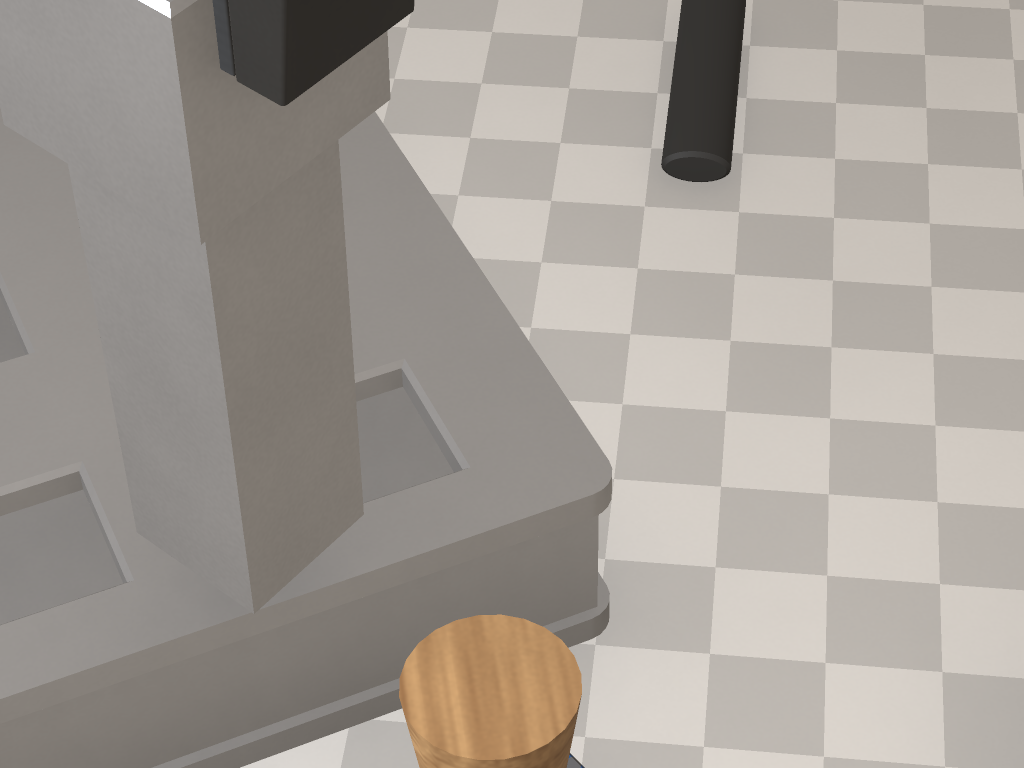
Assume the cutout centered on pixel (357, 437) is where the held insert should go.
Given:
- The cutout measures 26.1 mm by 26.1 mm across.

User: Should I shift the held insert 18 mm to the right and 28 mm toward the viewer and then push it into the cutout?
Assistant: No. That move goes the wrong way. Swing the held insert's top 3° away from the viewer, pivoting on its tip. Turn it 27° clockwise, as seen from its top. Shift the held insert 18 mm to the right and 28 mm away from the viewer. Then push it straight in.
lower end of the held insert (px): [250, 523]
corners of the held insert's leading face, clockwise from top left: [136, 532], [247, 438], [363, 514], [254, 614]
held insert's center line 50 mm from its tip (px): [220, 286]
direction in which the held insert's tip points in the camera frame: [-0.01, 0.68, 0.74]
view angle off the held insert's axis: 39°
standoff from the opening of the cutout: 13 mm
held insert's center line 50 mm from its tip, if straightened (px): [214, 272]
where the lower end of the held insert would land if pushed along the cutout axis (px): [259, 580]
